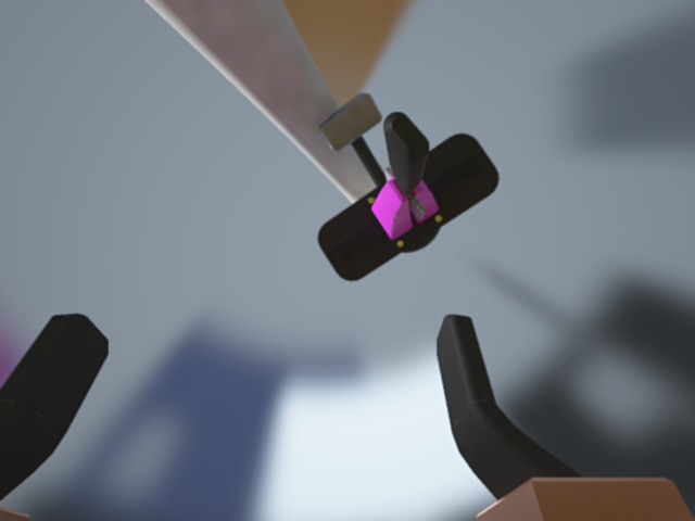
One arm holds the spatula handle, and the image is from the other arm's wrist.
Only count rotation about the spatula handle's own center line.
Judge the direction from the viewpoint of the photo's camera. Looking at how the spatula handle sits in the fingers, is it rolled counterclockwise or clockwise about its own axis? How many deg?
7° counterclockwise
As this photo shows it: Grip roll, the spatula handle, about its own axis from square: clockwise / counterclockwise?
counterclockwise
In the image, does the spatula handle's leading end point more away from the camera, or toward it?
toward
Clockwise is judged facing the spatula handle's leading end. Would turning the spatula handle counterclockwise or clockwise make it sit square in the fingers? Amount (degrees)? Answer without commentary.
7° clockwise
